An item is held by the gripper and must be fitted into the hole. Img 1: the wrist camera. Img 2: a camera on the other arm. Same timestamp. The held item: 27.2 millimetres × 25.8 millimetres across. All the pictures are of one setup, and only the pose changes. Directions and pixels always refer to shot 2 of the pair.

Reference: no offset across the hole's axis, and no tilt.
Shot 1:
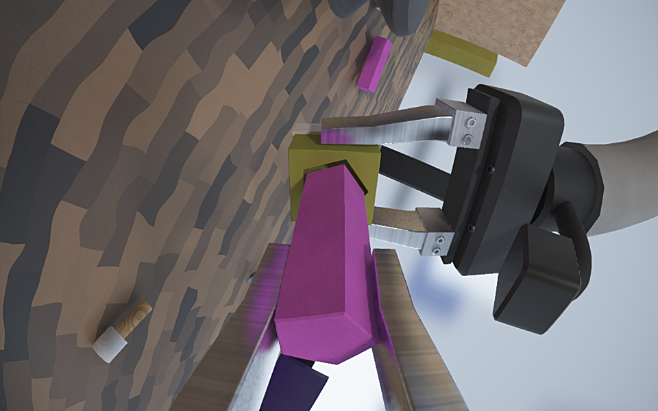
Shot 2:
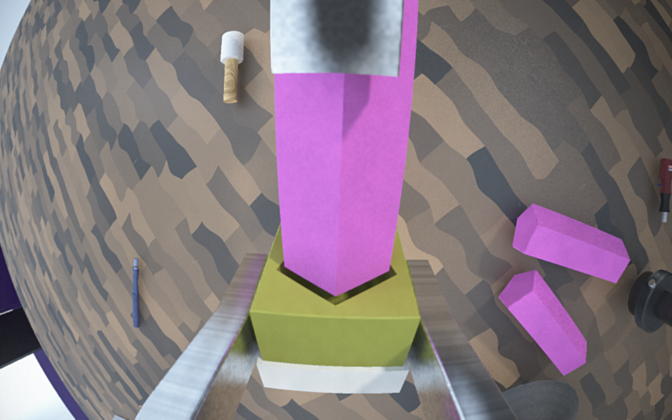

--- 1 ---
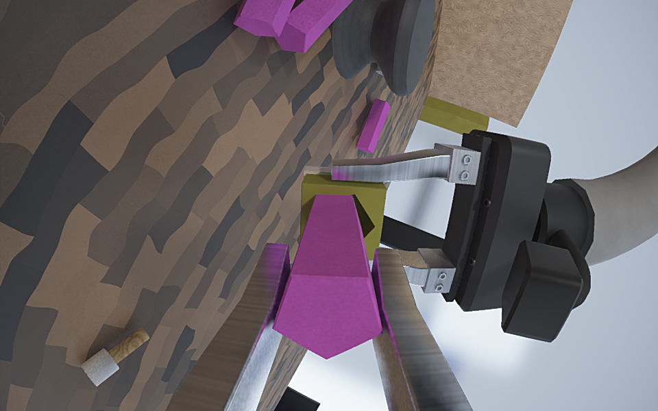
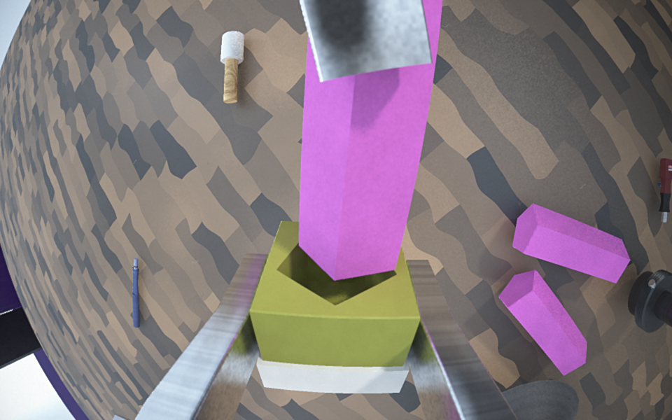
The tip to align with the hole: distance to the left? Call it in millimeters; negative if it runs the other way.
3
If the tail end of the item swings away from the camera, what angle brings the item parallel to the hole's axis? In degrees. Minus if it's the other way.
0
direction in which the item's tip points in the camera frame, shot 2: [-0.08, 0.88, 0.47]

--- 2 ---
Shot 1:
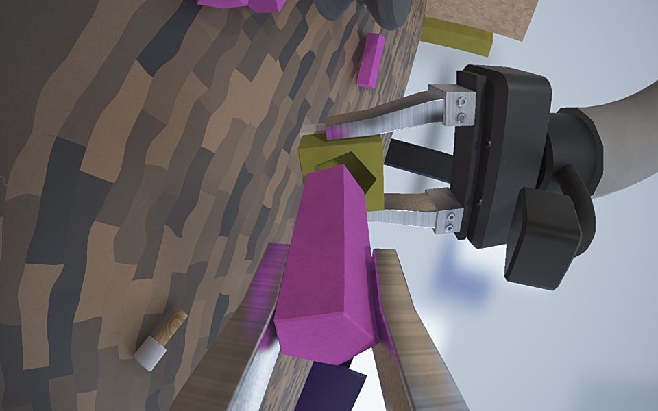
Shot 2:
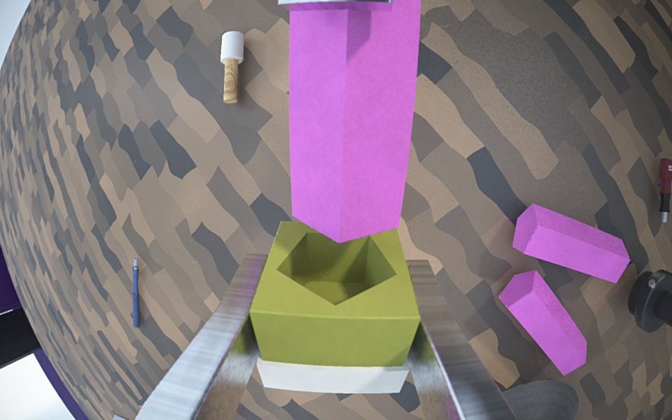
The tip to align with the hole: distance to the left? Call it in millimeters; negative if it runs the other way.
2
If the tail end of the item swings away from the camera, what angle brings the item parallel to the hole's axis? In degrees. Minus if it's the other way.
-1
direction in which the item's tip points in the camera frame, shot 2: [-0.03, 0.88, 0.47]

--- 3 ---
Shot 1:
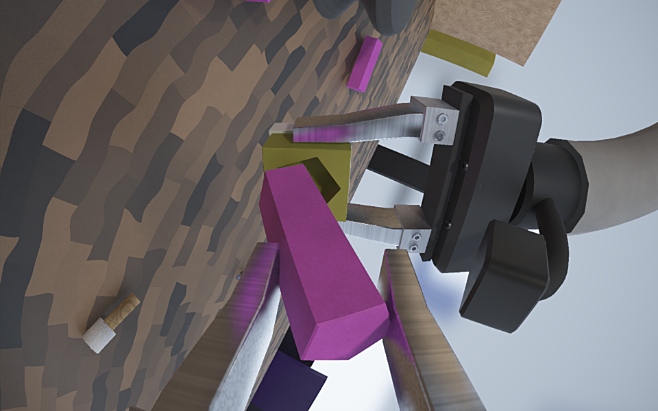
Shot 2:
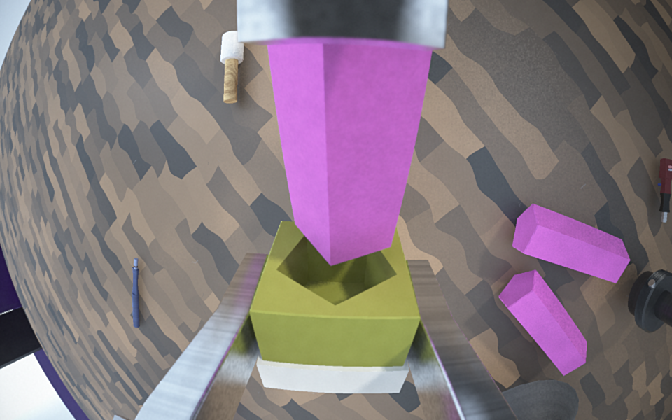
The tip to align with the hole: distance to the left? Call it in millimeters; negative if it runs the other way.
2
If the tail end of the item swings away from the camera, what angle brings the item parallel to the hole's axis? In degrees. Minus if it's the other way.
21
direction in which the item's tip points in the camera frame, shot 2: [0.01, 0.65, 0.76]

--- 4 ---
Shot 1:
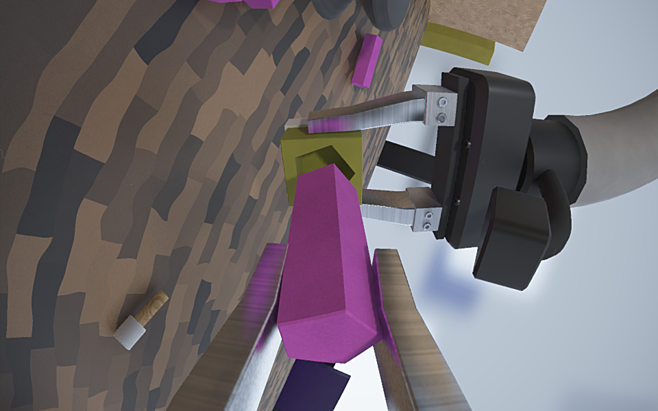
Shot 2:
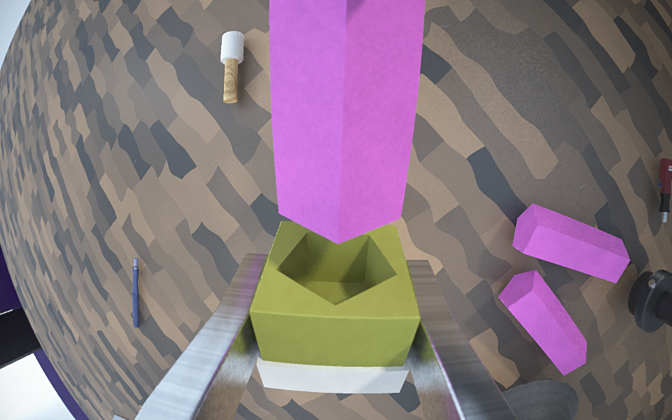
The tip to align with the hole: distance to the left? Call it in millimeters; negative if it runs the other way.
0
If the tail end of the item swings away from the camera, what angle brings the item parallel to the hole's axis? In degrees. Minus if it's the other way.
4
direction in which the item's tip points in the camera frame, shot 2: [-0.03, 0.85, 0.53]

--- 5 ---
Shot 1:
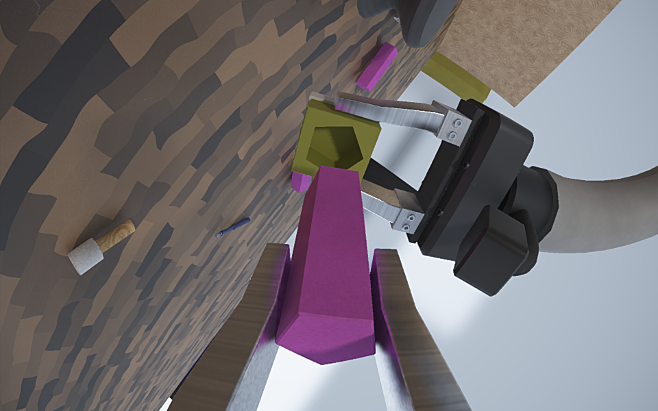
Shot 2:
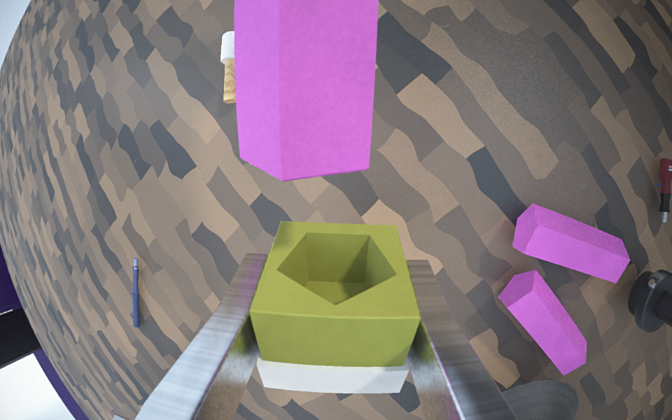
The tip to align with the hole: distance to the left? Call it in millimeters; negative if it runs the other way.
-7
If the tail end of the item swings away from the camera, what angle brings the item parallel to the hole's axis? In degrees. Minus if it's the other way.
0
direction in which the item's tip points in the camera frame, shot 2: [-0.03, 0.88, 0.48]
